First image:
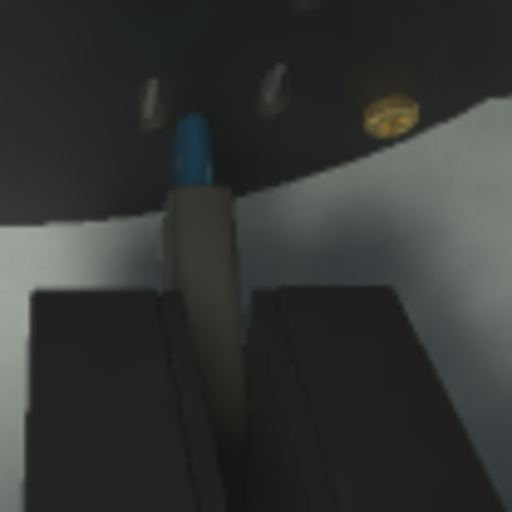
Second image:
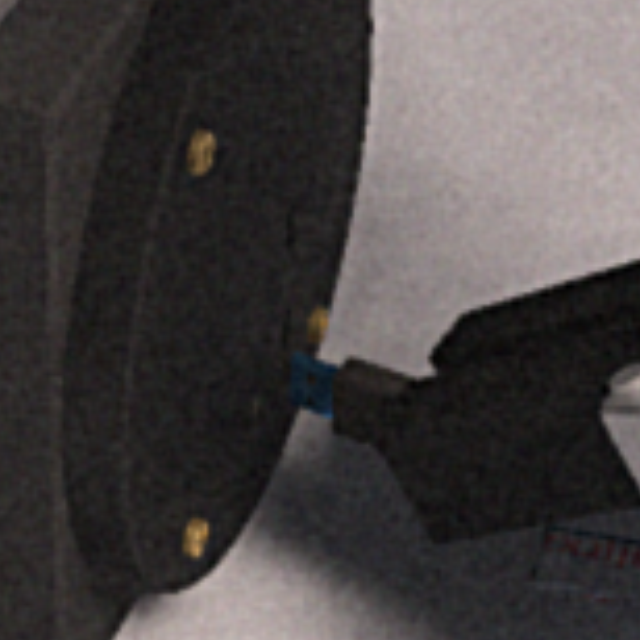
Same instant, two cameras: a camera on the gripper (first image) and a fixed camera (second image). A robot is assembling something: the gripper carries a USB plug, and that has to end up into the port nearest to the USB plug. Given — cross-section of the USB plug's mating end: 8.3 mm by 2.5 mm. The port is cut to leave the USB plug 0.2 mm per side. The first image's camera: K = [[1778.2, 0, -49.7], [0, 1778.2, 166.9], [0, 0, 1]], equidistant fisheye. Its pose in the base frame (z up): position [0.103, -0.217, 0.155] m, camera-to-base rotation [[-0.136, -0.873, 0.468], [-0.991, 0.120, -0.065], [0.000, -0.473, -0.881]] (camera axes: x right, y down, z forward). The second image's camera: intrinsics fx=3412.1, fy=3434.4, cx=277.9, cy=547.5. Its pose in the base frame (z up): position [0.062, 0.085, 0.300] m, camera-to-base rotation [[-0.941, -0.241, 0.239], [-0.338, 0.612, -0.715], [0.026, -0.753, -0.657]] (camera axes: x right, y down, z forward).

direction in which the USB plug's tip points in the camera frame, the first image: [0.00, -0.88, 0.48]
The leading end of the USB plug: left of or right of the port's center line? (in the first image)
right
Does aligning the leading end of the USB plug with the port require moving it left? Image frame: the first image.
yes
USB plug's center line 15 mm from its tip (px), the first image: [200, 301]
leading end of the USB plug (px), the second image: [292, 378]
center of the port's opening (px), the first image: [153, 104]
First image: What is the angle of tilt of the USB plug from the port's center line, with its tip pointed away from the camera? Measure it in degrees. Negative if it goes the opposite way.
1.9
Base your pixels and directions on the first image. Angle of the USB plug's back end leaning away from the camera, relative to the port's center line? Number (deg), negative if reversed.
-1.9
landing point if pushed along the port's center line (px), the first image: [179, 96]
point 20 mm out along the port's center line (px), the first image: [199, 318]
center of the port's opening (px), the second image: [257, 386]
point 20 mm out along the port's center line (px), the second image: [403, 422]
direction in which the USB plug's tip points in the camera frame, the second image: [-0.89, -0.32, 0.34]
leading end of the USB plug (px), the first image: [188, 137]
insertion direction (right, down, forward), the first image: [-0.14, -0.87, 0.47]
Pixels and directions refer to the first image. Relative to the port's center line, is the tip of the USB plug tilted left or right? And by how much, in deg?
7.6° right
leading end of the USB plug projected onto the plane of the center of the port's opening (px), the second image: [263, 370]
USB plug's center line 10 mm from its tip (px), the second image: [361, 401]
